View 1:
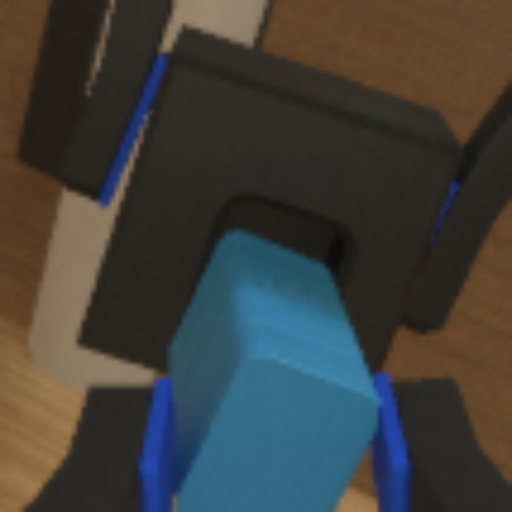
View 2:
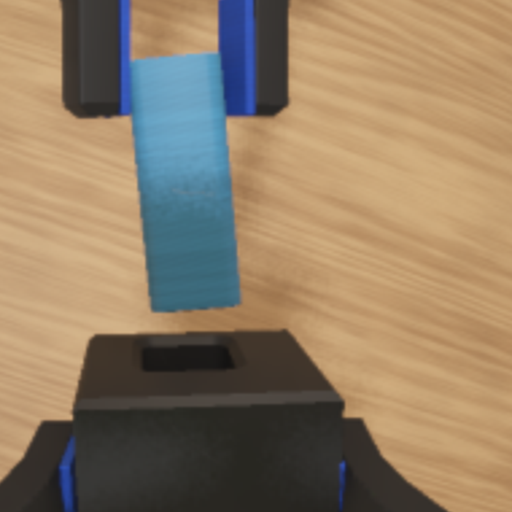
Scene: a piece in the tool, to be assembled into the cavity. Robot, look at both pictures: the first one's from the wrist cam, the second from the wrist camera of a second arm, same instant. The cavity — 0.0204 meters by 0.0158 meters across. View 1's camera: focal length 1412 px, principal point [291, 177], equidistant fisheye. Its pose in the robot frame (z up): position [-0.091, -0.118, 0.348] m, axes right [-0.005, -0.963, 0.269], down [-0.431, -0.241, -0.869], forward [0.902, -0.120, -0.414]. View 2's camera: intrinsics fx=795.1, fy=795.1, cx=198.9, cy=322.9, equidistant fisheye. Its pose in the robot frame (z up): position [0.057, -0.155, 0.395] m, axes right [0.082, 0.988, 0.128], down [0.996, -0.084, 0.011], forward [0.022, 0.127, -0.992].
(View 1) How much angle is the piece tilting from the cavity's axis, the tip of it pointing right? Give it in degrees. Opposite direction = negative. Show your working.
Tip at [249, 317]
30 mm back along its center line: [269, 418]
If it were straight, that would be at [247, 411]
The difference has a component of 22.5 px right
At about 9.83 px/mm, that's 22.5 / 9.83 = 2.3 mm
Its back end leans asin(2.3 / 30) = 4° that way, so its tip points left
=> -4
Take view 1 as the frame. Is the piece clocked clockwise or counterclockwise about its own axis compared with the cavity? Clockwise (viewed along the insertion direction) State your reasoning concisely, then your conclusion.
Across its tip, its midline runs from [194, 294] to [304, 339]
Matched to the cavity, that would run from [191, 300] to [306, 333]
So it's rolled about 6° clockwise
=> clockwise
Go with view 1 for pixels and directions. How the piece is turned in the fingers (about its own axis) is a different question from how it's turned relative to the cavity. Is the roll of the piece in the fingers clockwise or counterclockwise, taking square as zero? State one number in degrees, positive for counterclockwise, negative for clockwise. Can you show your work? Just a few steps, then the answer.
Across its tip, its midline runs from [194, 294] to [304, 339]
Square in the fingers, that would run from [189, 319] to [310, 314]
So it's rolled about 26° clockwise
=> -26
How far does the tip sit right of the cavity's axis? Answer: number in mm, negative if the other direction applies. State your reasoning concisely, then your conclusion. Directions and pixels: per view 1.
Tip at [249, 317], cavity at [267, 291]
Gap along the axis ≈ 9.1 mm
Pushed straight in, it lands at [250, 294]
Its miss has a component of 17.1 px left
Scale that way ≈ 7.82 px/mm
Offset = 17.1 / 7.82 = 2.2 mm
=> -2.2
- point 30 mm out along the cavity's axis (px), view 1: [268, 375]
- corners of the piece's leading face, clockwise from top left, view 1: [226, 223], [338, 270], [271, 405], [162, 363]
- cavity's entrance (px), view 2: [186, 351]
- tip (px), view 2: [197, 298]
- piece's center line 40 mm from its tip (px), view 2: [175, 62]
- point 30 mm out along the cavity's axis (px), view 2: [184, 175]
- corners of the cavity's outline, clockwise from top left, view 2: [140, 338], [226, 336], [239, 366], [141, 369]
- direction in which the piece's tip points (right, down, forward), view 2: [0.09, 0.97, 0.23]
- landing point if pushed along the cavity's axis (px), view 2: [197, 349]
